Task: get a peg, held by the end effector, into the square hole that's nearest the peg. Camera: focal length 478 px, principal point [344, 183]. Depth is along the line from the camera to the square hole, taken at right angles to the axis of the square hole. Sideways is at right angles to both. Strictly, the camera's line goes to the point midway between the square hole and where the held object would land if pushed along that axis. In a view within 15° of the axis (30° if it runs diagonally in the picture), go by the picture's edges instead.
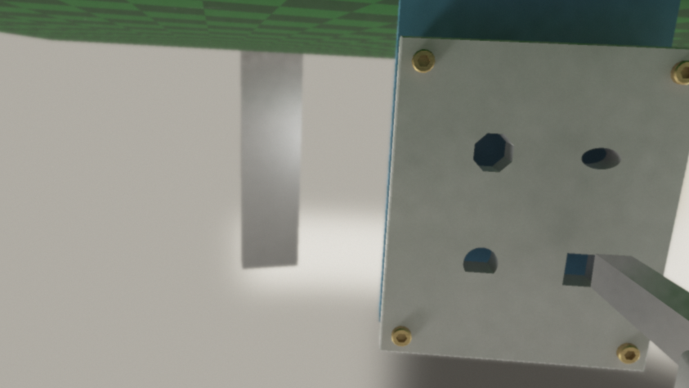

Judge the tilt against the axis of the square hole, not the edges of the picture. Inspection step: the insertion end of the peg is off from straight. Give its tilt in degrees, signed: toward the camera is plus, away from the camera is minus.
-2°
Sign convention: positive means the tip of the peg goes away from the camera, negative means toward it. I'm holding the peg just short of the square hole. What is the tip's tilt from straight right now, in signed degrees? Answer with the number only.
2
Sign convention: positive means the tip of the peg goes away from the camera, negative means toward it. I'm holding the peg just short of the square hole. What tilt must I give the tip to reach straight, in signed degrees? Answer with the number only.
-2
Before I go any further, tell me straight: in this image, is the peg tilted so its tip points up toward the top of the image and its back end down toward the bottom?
No
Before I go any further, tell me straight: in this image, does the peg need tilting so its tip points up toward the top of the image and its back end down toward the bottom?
Yes
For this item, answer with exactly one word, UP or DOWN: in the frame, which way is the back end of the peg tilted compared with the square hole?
UP
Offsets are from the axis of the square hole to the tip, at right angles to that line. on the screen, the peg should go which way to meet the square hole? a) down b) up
a
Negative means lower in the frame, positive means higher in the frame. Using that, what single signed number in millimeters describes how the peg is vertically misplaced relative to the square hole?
+4.2 mm
